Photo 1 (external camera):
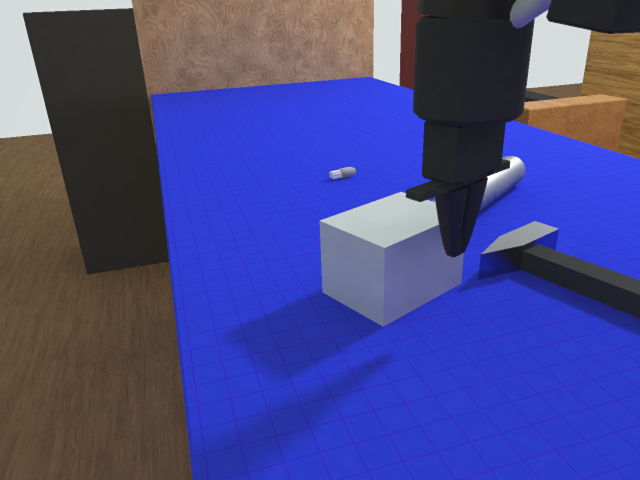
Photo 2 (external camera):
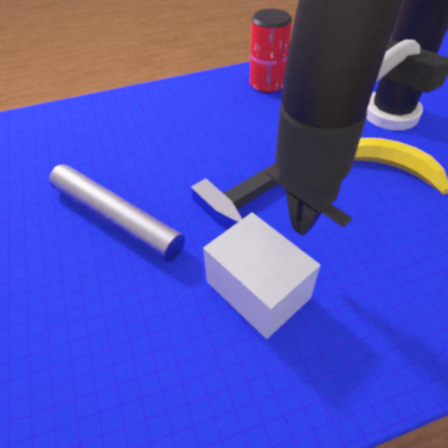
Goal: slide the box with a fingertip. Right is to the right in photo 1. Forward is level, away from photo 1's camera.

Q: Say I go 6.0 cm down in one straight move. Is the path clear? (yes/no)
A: no
